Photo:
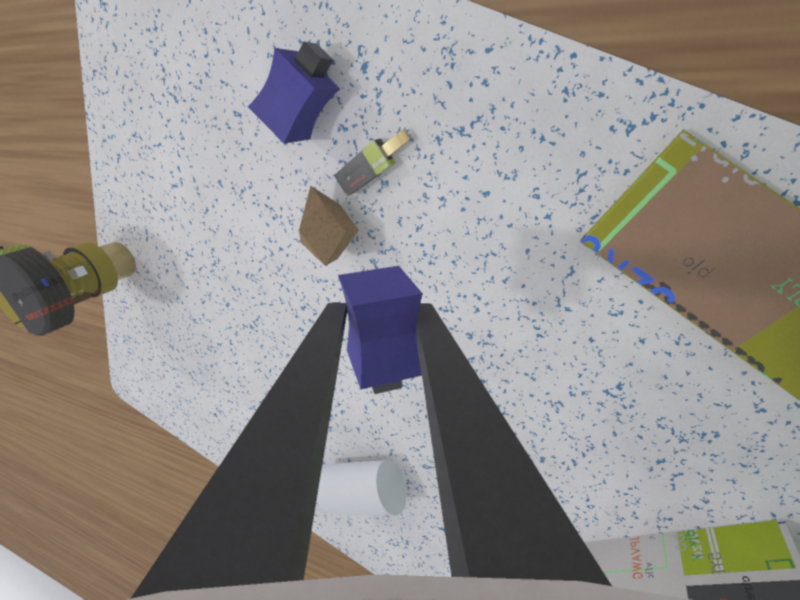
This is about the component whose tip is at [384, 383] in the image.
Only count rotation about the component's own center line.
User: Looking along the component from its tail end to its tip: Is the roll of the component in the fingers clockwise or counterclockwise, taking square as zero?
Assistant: counterclockwise
